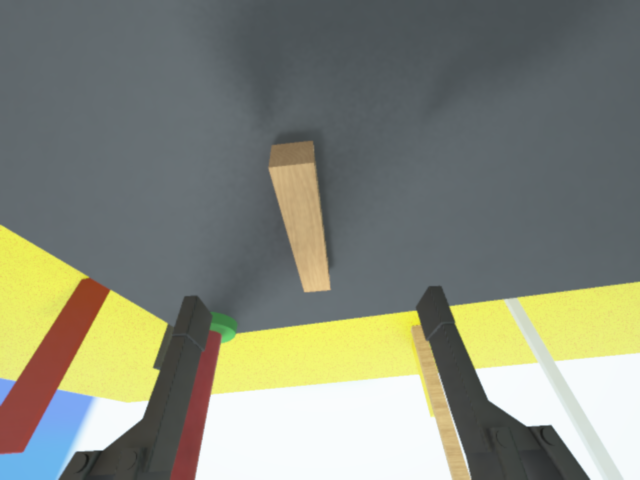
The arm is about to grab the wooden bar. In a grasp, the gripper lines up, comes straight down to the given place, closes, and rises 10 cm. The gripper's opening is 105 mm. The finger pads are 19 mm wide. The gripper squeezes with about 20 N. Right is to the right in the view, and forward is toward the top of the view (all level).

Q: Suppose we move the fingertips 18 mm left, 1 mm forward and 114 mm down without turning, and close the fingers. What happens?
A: It's held firmly, and lifts cleanly.

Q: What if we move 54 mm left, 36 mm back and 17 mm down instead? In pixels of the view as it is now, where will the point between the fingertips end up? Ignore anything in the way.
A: [230, 307]

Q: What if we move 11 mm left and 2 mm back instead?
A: [292, 304]

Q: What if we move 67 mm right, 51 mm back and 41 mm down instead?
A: [404, 278]

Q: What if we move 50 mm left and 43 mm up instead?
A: [186, 410]

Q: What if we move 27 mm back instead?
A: [315, 323]

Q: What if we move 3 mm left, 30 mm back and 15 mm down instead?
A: [310, 302]

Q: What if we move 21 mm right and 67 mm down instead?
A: [344, 206]

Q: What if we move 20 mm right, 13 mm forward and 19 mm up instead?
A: [366, 328]
